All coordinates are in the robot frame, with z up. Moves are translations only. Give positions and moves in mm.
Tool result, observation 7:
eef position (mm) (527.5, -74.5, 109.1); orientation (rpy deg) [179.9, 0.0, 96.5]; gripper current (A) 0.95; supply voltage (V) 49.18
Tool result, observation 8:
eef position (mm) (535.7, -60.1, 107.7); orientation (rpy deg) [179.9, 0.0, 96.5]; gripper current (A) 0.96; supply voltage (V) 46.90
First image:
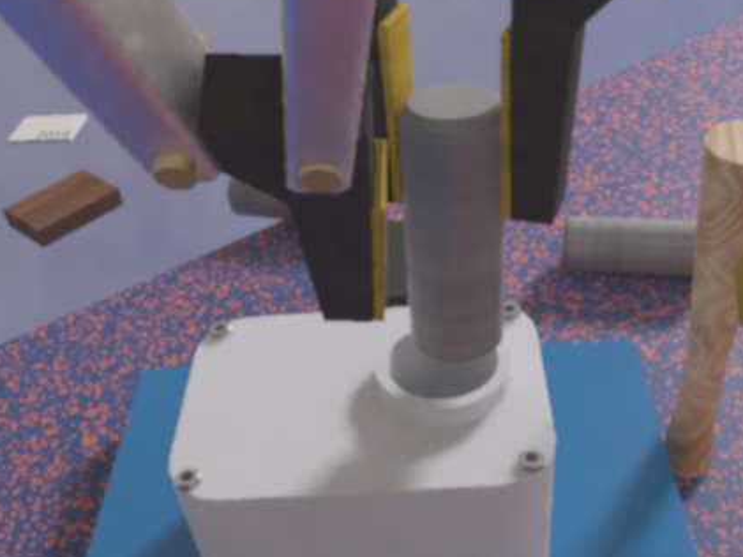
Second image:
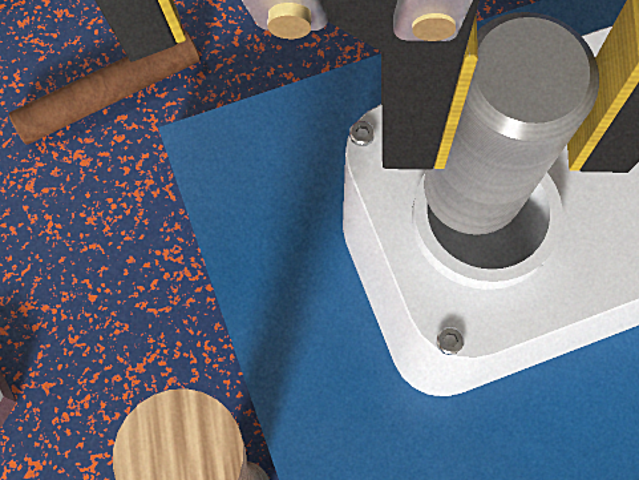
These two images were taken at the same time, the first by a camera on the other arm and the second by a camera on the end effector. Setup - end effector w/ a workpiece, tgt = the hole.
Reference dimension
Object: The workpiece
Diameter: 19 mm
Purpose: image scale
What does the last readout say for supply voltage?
46.90 V
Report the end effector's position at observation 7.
(527.5, -74.5, 109.1)
